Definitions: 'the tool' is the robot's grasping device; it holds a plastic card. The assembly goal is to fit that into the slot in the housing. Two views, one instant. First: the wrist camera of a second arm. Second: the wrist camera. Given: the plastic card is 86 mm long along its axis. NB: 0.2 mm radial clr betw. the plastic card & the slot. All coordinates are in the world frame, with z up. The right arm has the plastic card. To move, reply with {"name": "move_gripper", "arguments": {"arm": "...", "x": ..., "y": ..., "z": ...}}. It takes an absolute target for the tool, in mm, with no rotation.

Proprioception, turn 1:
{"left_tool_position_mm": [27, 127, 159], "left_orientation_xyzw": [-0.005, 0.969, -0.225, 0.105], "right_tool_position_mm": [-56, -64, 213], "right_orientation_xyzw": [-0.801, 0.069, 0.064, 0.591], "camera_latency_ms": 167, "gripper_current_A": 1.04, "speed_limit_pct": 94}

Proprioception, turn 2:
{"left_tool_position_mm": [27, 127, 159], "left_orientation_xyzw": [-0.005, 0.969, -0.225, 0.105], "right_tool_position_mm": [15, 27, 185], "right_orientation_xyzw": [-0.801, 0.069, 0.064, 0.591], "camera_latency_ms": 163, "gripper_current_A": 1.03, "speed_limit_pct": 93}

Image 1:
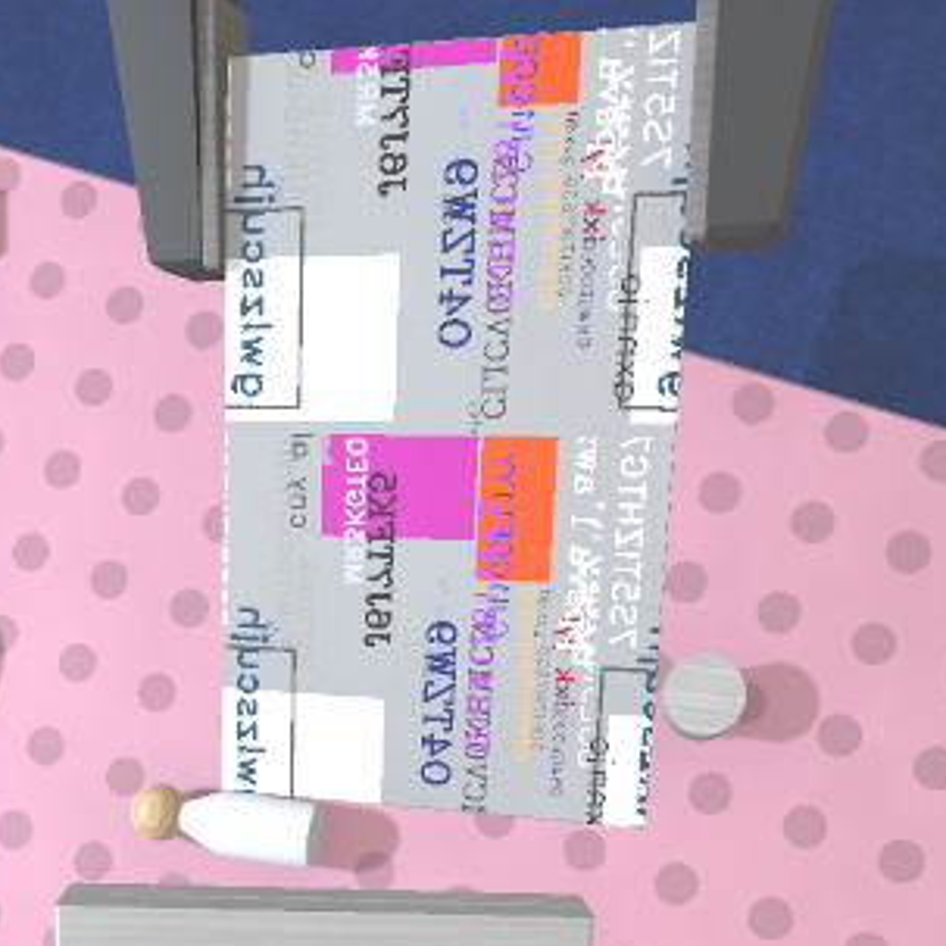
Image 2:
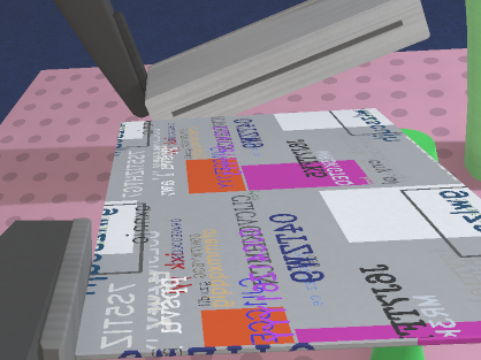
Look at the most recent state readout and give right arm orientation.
[-0.801, 0.069, 0.064, 0.591]
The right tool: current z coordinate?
185
